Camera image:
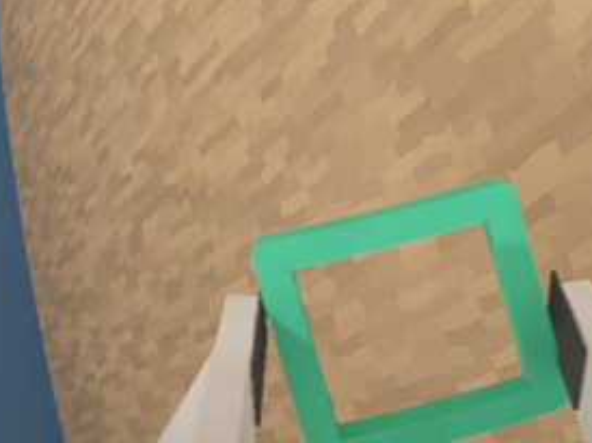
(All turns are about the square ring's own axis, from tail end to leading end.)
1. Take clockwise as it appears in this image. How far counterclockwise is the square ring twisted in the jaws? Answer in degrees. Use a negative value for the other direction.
13.2
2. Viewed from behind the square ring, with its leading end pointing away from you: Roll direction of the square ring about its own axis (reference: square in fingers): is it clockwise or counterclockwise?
Counterclockwise
